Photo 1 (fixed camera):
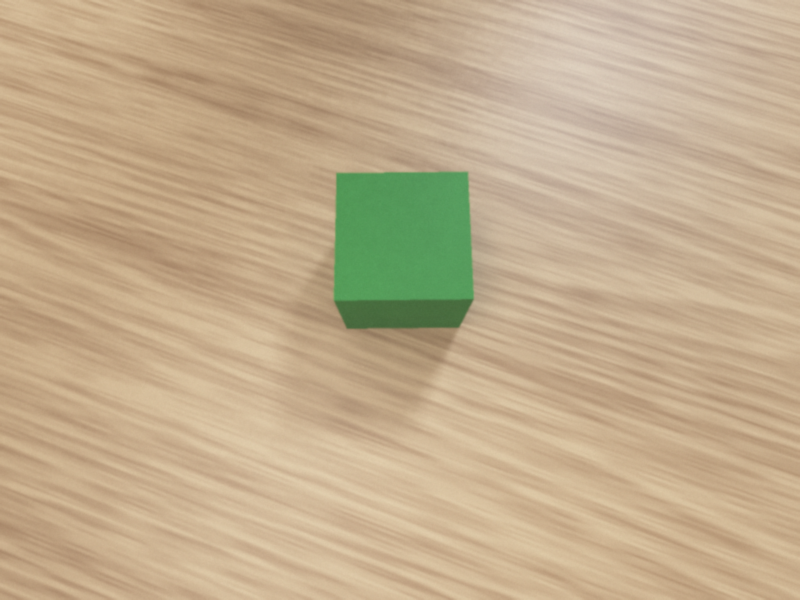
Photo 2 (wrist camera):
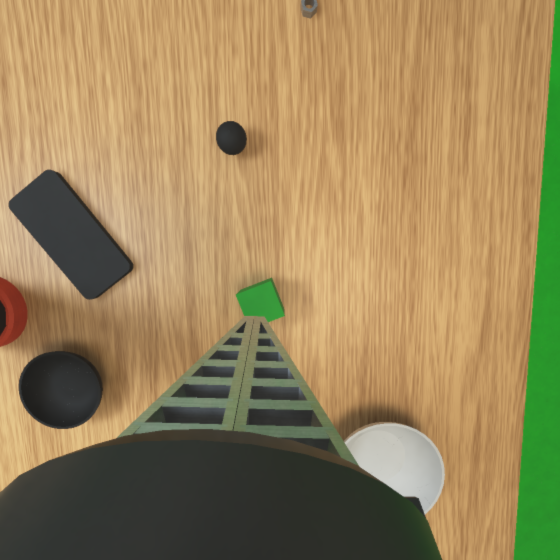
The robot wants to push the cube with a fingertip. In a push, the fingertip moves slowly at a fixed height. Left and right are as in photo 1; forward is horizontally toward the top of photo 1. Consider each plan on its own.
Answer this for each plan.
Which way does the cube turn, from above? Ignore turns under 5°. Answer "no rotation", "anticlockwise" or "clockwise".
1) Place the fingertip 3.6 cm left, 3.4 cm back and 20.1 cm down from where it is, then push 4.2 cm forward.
clockwise
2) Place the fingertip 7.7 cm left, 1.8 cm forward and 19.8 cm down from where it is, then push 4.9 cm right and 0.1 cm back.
no rotation
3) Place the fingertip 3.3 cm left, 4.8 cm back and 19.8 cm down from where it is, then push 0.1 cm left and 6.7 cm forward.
clockwise
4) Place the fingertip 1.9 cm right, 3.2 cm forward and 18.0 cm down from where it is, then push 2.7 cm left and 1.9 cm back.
clockwise
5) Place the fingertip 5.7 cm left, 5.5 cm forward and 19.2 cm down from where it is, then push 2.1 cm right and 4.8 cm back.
anticlockwise
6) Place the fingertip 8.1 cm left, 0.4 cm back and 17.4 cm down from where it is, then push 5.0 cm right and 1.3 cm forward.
anticlockwise
